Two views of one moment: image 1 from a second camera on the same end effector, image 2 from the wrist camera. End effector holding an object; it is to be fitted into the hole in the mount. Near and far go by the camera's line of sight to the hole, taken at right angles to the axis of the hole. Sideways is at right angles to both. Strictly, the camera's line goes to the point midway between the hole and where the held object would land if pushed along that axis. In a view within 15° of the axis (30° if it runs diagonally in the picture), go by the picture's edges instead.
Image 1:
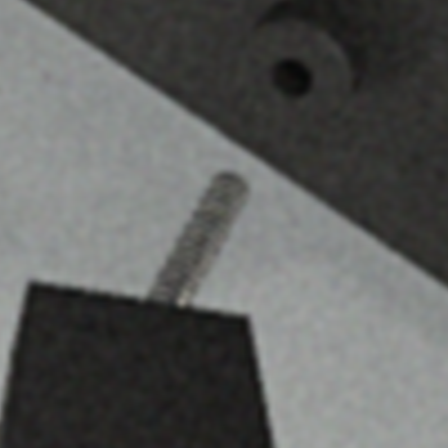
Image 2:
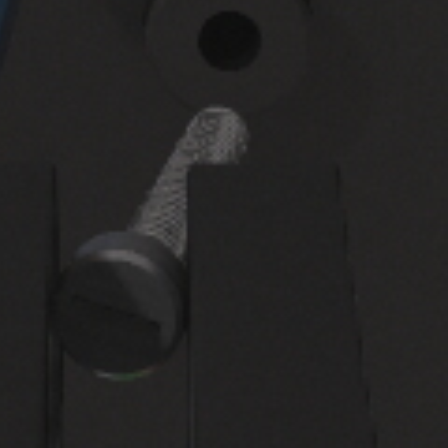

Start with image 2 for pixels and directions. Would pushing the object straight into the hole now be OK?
Not yet. Tilt the object's rear end 11 deg right, pivoting on its leading end. Move the object 0.9 mm right. Then slide it straight in.
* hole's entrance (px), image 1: (292, 77)
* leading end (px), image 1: (231, 185)
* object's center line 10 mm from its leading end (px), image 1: (177, 282)
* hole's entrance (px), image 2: (229, 41)
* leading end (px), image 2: (219, 134)
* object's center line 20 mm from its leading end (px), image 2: (137, 277)
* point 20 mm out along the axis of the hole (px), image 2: (239, 162)
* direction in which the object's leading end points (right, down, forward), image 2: [0.19, -0.19, 0.96]
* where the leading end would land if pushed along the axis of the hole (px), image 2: (213, 47)
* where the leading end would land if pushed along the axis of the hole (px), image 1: (293, 88)
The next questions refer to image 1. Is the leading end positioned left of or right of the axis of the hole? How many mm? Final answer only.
right, 0.6 mm
